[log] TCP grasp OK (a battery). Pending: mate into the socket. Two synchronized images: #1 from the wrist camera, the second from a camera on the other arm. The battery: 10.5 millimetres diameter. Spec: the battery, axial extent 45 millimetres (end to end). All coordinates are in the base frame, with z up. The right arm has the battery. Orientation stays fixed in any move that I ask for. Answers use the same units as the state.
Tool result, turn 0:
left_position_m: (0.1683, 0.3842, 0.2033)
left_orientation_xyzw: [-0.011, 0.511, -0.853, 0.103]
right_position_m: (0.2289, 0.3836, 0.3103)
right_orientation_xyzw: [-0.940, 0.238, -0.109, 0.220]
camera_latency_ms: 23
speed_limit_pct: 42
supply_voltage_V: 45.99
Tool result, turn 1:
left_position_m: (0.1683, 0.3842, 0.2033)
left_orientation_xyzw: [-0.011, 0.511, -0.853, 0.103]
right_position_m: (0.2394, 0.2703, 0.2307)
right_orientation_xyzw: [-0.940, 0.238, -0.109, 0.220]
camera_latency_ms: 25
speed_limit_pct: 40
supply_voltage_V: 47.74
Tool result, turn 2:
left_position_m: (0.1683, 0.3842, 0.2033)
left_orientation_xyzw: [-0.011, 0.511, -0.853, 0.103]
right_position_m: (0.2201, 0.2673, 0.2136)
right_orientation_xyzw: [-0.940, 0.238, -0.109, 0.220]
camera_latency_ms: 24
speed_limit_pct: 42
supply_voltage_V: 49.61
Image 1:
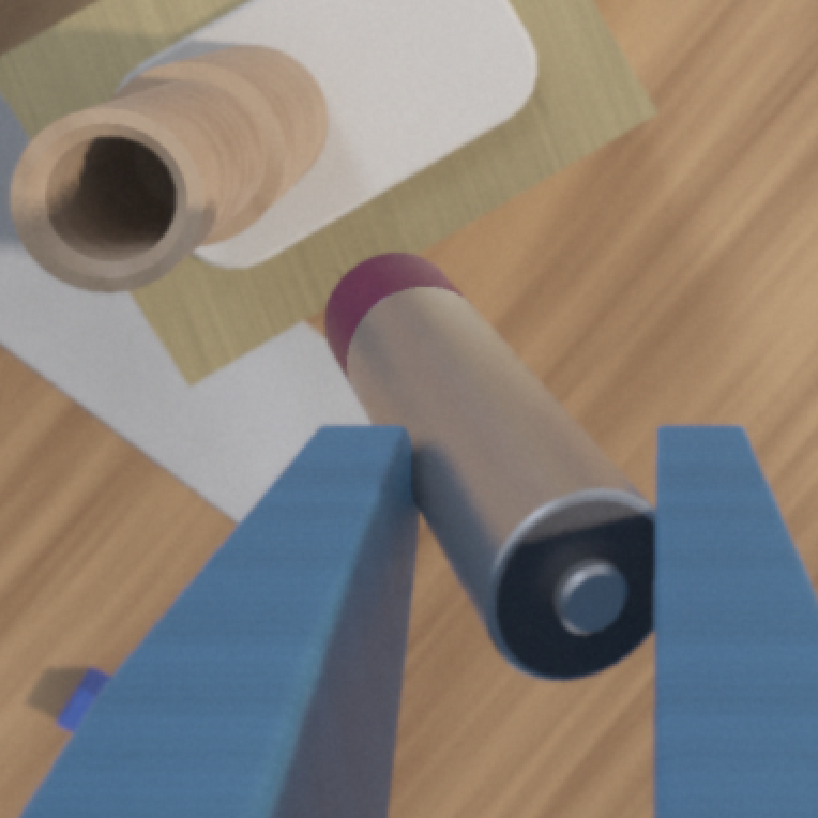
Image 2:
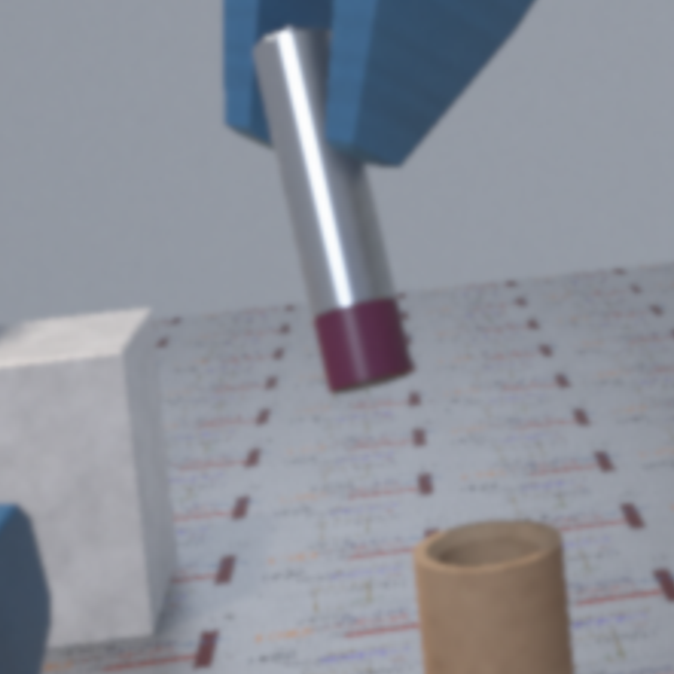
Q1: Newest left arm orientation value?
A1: [-0.011, 0.511, -0.853, 0.103]

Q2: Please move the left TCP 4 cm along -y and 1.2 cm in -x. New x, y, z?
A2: (0.1563, 0.3442, 0.2033)
